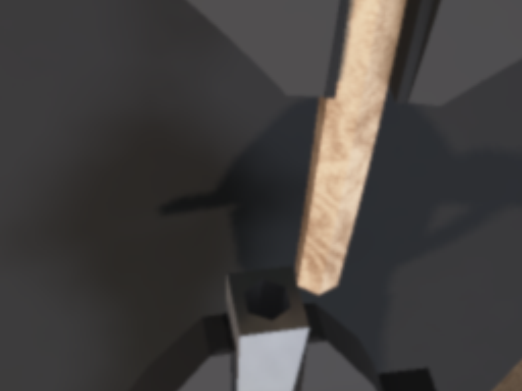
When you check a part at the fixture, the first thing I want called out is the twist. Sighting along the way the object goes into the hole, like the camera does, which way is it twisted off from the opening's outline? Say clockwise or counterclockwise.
clockwise

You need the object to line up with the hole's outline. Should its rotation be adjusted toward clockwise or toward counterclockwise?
It should be adjusted toward counterclockwise.

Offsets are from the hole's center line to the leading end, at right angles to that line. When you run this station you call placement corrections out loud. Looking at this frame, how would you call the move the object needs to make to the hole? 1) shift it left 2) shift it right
1

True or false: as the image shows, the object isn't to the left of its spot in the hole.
True

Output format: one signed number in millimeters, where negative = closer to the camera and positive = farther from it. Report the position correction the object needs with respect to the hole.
-3.1

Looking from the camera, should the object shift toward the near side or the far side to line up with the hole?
Near side

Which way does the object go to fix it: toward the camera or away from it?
Toward the camera, 3.1 mm.
